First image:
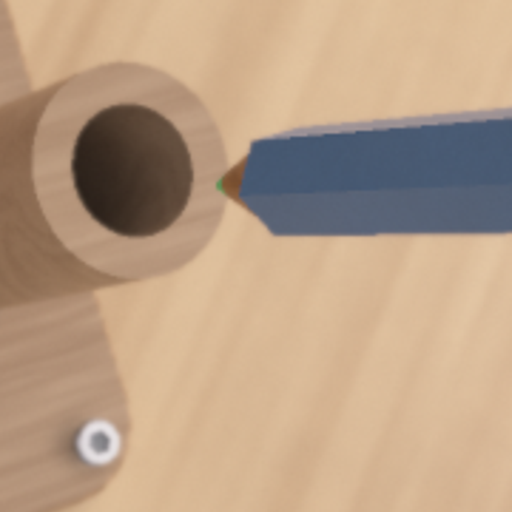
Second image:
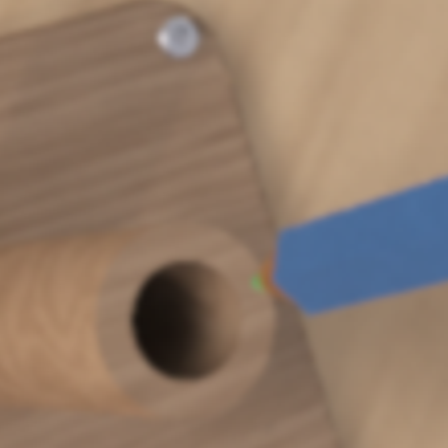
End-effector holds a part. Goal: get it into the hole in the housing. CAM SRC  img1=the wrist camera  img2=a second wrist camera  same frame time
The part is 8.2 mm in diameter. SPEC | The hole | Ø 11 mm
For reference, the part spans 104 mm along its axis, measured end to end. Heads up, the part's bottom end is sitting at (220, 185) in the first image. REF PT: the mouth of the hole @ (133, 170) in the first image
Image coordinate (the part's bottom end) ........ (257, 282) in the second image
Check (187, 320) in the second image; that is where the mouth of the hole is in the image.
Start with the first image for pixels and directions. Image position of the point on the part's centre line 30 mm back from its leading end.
(437, 173)
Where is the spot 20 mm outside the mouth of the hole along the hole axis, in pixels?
(250, 134)
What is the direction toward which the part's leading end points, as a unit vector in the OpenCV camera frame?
[-0.52, -0.08, 0.85]
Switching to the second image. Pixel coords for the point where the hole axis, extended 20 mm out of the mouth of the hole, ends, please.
(291, 317)
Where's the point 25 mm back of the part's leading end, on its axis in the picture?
(410, 238)
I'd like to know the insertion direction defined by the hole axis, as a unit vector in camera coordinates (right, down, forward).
[-0.52, 0.03, 0.85]
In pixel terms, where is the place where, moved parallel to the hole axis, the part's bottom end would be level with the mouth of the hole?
(183, 286)
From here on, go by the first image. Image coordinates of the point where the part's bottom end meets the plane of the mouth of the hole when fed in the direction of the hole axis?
(137, 208)
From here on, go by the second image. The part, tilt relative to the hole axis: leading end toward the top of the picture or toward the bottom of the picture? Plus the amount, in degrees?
down, 5.9°
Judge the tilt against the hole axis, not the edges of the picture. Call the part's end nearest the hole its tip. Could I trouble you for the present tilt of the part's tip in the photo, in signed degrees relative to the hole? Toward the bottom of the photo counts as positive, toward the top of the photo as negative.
+5.9°
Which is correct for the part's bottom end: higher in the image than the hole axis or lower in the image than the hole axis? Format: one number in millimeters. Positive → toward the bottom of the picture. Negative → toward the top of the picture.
-3.1
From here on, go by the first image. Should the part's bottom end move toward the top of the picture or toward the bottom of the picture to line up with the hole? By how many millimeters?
up, 3.0 mm
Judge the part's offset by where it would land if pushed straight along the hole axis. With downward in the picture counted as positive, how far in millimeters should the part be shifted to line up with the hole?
-3.0 mm
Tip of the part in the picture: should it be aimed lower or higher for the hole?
lower
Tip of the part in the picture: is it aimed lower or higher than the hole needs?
higher
